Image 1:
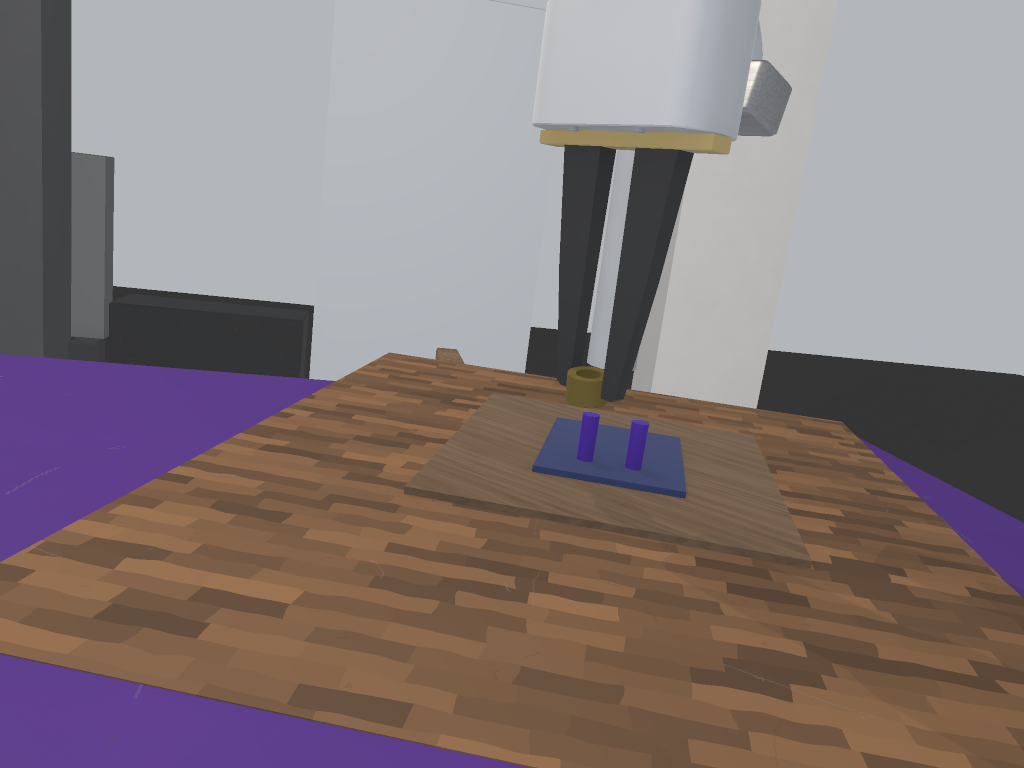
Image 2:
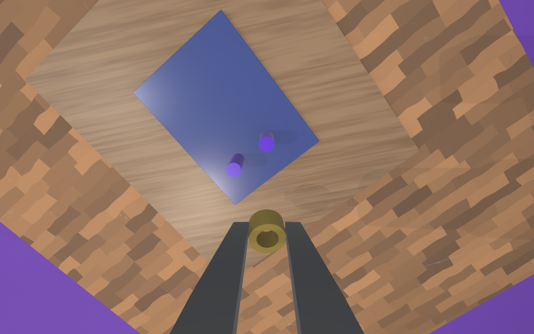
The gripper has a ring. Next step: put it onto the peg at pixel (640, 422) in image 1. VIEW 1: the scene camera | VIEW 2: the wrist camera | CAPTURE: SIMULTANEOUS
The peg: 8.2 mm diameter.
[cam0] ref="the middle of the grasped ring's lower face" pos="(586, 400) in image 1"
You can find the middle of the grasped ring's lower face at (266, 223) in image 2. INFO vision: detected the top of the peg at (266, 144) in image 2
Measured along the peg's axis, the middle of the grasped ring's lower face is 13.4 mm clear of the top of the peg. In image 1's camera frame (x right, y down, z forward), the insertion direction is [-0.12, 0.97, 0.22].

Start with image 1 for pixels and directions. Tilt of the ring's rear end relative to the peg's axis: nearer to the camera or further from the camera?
Nearer
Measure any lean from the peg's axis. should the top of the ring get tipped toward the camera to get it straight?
no
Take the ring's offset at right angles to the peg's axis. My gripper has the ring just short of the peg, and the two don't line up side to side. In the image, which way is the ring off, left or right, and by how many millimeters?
Left, 24.9 mm
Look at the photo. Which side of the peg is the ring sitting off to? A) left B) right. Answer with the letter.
A
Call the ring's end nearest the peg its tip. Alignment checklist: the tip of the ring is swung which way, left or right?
right
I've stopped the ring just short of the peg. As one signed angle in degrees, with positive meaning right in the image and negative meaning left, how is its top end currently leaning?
-3°
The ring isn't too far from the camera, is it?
No, it isn't.
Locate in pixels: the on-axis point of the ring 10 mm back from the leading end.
(588, 378)
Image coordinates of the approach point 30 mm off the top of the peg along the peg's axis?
(651, 358)
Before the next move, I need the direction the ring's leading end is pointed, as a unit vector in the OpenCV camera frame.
[-0.04, 0.93, 0.37]
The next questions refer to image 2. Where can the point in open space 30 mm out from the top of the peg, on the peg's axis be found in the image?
(266, 158)
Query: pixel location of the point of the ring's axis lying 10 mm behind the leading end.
(267, 236)
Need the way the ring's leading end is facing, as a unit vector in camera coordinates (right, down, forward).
[-0.07, -0.43, 0.90]
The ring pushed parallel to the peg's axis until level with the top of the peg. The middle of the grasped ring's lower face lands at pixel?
(266, 211)
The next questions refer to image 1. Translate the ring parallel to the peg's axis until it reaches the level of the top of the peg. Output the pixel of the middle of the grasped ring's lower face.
(581, 430)
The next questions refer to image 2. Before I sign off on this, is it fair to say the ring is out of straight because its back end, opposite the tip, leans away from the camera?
Yes
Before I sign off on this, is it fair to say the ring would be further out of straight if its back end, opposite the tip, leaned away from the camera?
Yes
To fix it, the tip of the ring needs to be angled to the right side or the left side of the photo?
It needs to be angled to the right side.
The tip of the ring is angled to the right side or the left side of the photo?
It is angled to the left side.
